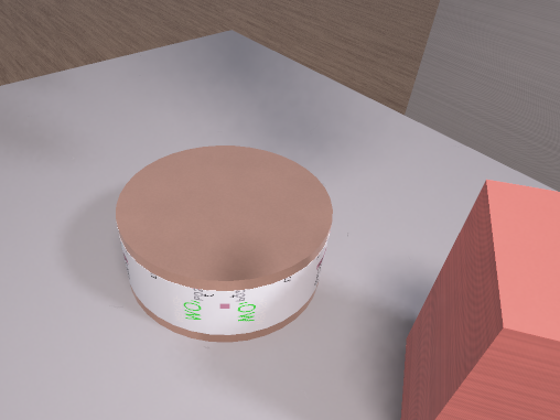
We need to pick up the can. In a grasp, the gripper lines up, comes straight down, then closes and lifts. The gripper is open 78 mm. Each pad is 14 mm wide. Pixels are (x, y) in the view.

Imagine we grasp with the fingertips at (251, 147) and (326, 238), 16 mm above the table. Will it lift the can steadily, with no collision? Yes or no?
No
